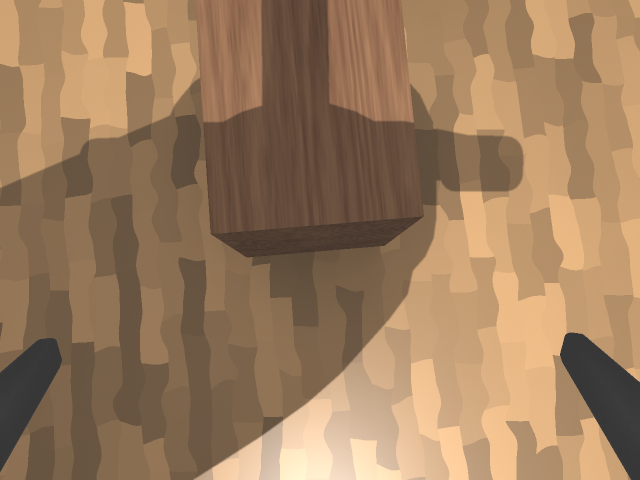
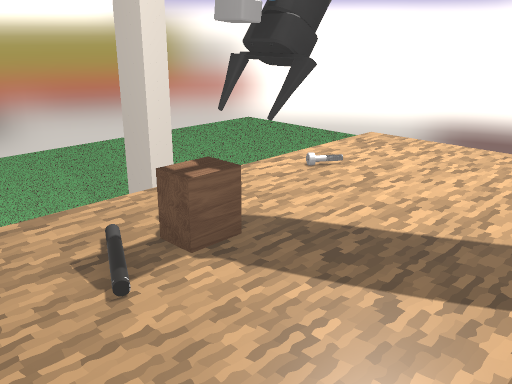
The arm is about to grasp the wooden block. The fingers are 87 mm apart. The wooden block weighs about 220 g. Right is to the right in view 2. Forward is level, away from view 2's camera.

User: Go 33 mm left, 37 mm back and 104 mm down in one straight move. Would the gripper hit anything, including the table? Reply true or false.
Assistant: false
